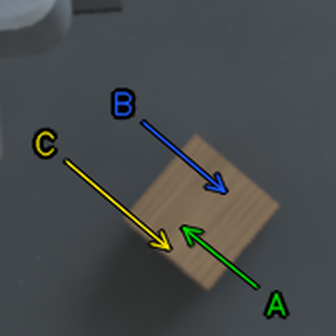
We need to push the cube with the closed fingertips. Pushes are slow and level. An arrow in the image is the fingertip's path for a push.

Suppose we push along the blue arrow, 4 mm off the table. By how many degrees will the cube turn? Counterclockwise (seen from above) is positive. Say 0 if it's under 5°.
-46
